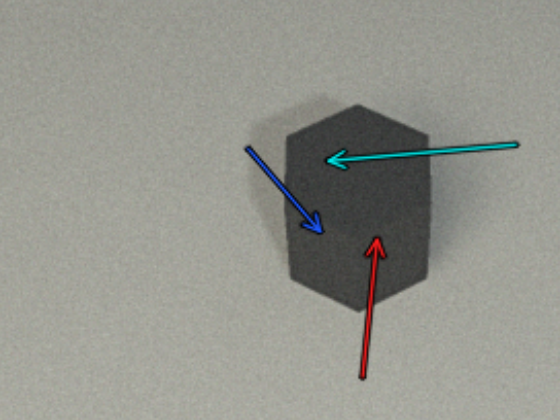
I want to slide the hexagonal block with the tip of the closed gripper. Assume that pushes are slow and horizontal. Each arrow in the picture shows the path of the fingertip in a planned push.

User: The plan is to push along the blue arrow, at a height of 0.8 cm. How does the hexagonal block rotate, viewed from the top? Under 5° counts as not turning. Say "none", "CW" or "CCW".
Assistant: CCW
